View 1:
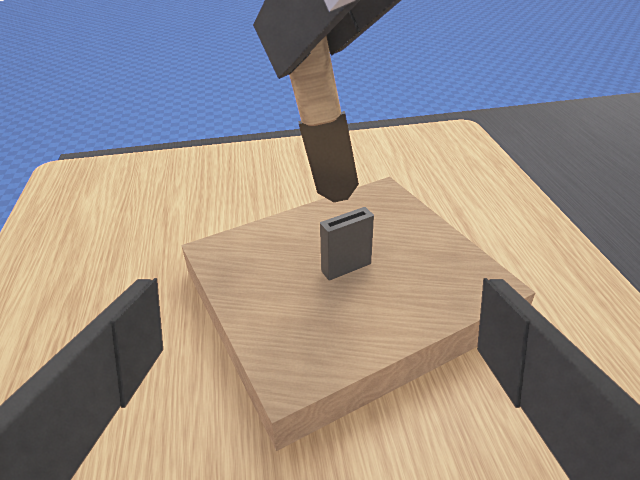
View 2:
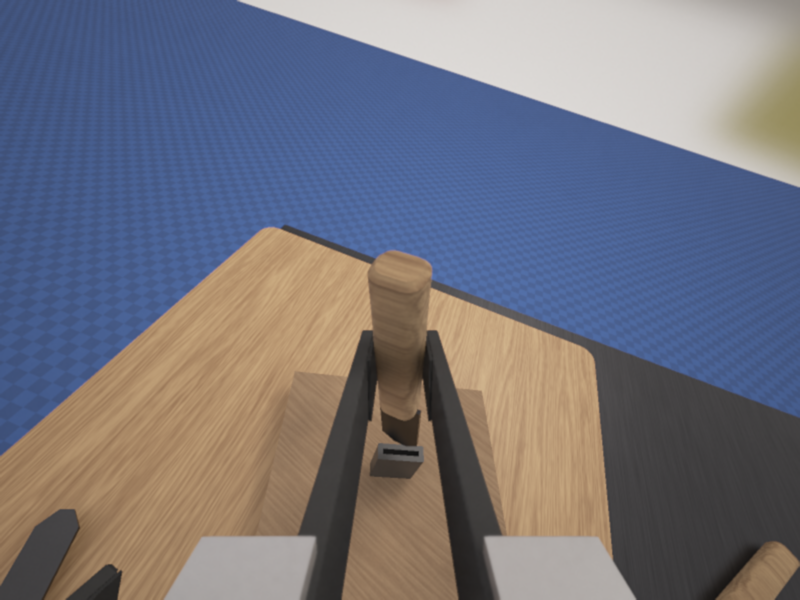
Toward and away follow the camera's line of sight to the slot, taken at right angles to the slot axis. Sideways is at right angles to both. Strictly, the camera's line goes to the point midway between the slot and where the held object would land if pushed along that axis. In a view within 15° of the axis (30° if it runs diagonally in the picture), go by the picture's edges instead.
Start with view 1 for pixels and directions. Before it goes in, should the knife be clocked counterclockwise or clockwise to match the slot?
counterclockwise

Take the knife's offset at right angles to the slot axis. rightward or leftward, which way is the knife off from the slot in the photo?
leftward

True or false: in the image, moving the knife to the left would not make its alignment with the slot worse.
False

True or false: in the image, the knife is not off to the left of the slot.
False

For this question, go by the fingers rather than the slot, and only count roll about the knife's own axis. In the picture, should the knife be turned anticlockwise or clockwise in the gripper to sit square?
anticlockwise

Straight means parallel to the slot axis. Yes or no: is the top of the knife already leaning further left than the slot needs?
yes

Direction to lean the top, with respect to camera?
Away from the camera.

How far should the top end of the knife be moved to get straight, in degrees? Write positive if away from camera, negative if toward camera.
+6°
